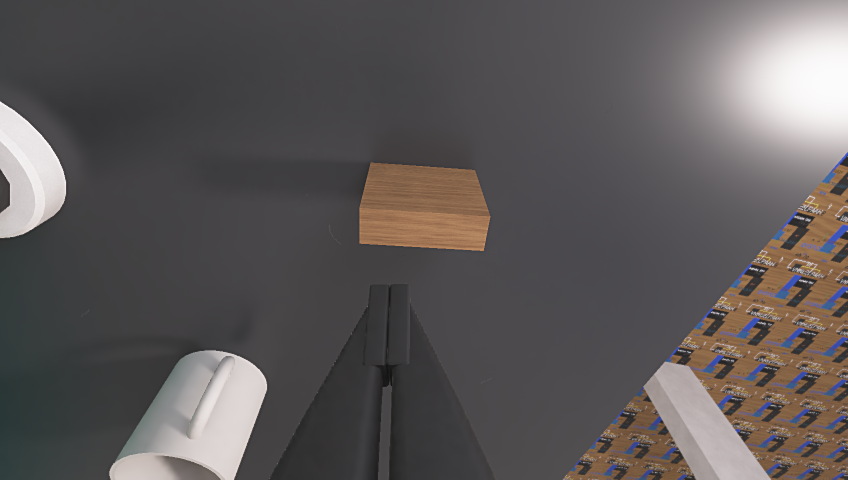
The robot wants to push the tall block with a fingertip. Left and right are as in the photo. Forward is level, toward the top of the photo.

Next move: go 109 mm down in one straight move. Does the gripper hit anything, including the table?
Yes.
